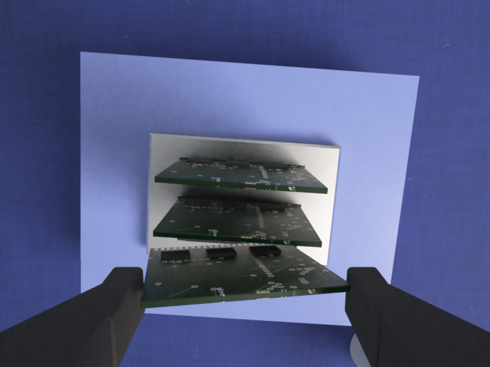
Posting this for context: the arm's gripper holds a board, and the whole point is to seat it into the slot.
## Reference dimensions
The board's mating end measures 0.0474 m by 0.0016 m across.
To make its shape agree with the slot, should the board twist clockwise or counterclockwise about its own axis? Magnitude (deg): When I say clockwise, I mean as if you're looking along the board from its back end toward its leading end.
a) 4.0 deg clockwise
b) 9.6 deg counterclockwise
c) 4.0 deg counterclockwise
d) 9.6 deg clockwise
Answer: a
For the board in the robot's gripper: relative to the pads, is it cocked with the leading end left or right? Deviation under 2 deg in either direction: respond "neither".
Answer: left
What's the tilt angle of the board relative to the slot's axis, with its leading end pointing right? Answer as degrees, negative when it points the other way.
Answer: -10.2
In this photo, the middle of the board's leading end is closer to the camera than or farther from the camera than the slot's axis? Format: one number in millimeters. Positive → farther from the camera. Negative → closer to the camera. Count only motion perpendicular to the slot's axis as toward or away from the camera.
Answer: -3.9
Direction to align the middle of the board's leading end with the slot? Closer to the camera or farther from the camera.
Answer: farther
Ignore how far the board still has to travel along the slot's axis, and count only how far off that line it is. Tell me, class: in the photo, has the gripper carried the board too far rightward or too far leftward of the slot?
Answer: It has carried it too far leftward.
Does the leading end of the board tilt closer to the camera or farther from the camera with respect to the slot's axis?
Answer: farther
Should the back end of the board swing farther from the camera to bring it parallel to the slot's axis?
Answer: yes
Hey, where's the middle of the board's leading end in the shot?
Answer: (220, 246)
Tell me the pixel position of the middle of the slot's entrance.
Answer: (236, 241)
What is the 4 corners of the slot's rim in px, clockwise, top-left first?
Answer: (176, 234), (296, 242), (296, 247), (176, 239)
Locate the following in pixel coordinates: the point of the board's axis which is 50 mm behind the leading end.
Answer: (250, 294)
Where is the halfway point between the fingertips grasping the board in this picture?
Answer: (244, 289)
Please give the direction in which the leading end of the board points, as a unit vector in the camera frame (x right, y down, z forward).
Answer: [-0.19, -0.05, 0.98]
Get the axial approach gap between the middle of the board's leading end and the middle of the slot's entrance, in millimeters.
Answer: 20.3 mm
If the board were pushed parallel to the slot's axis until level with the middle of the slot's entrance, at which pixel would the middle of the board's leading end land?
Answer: (223, 230)
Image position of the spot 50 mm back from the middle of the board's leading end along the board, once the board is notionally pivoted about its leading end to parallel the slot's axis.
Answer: (207, 320)
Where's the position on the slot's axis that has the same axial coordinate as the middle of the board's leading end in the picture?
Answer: (235, 259)
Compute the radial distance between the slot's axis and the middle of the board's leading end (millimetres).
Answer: 7.0 mm
